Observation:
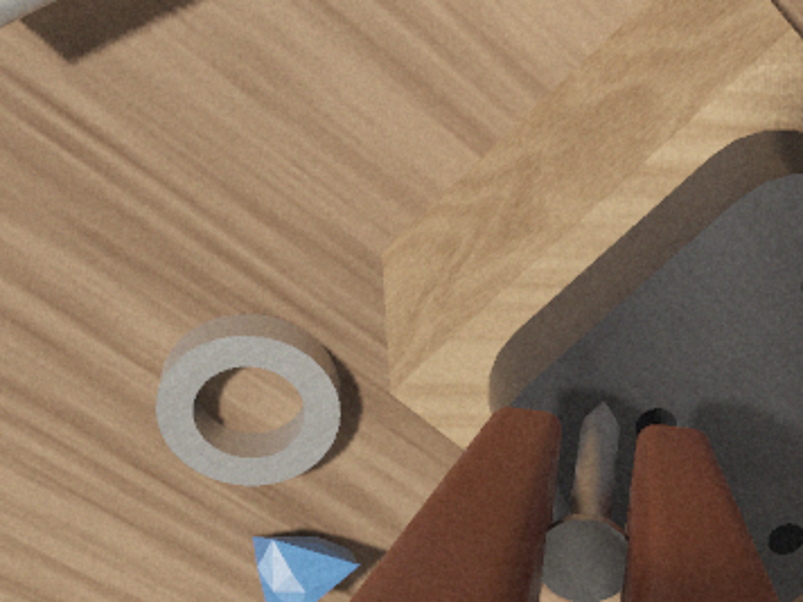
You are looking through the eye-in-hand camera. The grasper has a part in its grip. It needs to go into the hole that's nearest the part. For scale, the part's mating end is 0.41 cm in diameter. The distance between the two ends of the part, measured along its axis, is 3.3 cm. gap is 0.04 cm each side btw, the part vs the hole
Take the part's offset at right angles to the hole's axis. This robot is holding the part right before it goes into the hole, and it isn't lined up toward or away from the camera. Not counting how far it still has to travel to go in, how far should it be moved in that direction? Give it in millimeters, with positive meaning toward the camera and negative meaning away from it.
-6.8 mm
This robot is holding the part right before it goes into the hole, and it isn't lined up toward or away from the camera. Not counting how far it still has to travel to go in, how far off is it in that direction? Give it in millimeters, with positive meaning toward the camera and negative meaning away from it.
+6.8 mm
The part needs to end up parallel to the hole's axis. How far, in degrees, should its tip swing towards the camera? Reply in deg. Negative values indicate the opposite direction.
8.9
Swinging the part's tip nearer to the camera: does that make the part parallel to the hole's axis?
yes
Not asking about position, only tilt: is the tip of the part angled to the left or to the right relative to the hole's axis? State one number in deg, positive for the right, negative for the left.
9.7
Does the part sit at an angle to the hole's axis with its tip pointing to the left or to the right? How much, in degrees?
right, 9.7°
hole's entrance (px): (656, 425)
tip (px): (603, 403)
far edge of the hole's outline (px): (661, 442)
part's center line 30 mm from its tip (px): (586, 547)
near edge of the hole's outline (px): (651, 409)
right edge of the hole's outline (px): (676, 419)
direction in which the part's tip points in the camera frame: [0.01, -0.47, 0.89]
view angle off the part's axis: 26.4°
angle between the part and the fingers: 0.0°
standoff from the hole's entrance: 2.6 mm
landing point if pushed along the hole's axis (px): (599, 391)
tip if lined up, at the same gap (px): (660, 438)
